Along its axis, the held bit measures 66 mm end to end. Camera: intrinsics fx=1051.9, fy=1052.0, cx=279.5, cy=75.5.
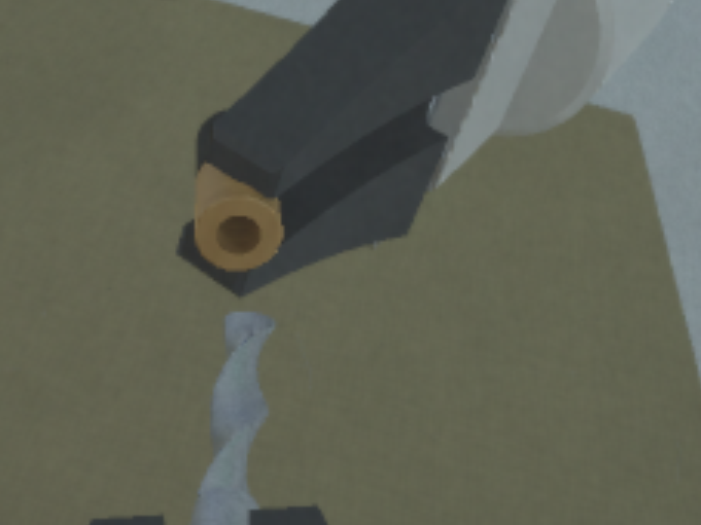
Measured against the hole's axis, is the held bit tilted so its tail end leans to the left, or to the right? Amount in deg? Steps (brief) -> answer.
Leading end at (250, 321)
30 mm back along its center line: (232, 468)
If it were straight, that would be at (259, 472)
The difference has a component of 27.5 px to the left
At about 8.25 px/mm, that's 27.5 / 8.25 = 3.3 mm
Its tail end leans asin(3.3 / 30) = 6° that way, so its leading end points to the right
So: Left, 6°
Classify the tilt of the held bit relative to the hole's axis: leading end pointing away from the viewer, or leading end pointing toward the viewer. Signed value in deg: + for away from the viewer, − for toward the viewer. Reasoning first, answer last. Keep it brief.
Leading end at (250, 321)
30 mm back along its center line: (232, 468)
If it were straight, that would be at (259, 472)
The difference has a component of 5.4 px toward the viewer
At about 6.31 px/mm, that's 5.4 / 6.31 = 0.9 mm
Its tail end leans asin(0.9 / 30) = 2° that way, so its leading end points away from the viewer
So: 2
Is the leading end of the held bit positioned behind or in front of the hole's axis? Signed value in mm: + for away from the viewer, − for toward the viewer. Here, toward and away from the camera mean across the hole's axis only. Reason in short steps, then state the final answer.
Leading end at (250, 321), hole at (238, 235)
Gap along the axis ≈ 29.5 mm
Pushed straight in, it lands at (243, 217)
Its miss has a component of 17.7 px toward the viewer
Scale that way ≈ 4.94 px/mm
Offset = 17.7 / 4.94 = 3.6 mm
So: -3.6
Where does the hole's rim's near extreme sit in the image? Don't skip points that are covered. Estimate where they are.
(237, 215)
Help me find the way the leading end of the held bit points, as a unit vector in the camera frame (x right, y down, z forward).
[0.05, -0.38, 0.93]
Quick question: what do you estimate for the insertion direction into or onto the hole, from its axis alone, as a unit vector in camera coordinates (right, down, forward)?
[-0.06, -0.40, 0.91]
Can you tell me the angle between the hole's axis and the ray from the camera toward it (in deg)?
32°
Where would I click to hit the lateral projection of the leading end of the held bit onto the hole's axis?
(244, 341)
